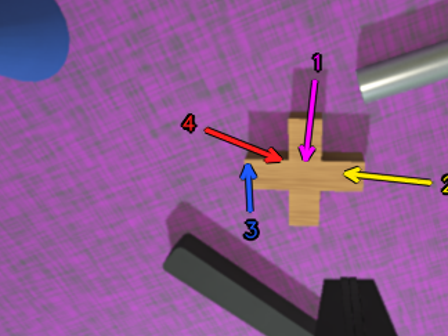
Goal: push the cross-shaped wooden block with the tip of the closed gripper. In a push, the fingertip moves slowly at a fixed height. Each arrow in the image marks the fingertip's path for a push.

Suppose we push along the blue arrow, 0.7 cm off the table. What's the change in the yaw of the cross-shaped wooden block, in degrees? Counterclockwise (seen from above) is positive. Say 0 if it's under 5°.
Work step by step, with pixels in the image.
The push goes from (250, 210) to (247, 166).
In the image, it goes mostly up.
The center of mass is at (305, 170).
The push's line passes left of the center of mass.
Pushing up, left of the center of mass, turns it clockwise.
Answer: -24
